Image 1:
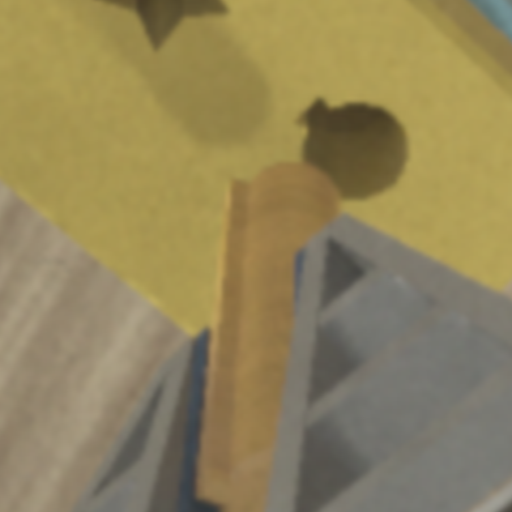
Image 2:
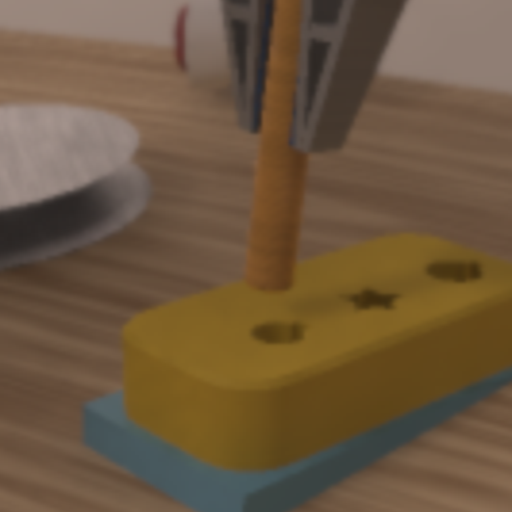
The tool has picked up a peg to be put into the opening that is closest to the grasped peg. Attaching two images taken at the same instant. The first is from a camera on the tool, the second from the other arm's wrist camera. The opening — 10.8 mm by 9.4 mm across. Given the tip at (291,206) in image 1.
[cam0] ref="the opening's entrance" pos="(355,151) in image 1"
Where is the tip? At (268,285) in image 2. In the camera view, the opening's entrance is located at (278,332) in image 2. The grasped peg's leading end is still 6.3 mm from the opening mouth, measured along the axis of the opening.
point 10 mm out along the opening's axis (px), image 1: (366,200)
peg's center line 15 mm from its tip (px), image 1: (290,273)
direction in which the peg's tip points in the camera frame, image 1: [-0.02, -0.34, 0.94]
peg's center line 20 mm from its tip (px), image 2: (281,173)
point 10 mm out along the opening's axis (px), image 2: (279,278)
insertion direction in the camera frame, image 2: [-0.04, 0.89, 0.44]
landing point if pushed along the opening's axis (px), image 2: (267,318)
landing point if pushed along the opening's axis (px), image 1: (287,175)
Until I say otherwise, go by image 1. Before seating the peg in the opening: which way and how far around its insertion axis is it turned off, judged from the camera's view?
counterclockwise 26°
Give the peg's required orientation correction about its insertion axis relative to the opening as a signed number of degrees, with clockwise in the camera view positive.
26°
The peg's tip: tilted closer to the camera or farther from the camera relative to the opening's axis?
farther
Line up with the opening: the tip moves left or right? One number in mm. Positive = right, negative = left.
6.3
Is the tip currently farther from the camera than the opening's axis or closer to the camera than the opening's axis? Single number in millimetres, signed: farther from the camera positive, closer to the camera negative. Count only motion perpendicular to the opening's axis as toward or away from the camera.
1.1
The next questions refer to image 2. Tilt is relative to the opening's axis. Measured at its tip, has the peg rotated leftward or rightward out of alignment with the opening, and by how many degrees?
Leftward, 5°
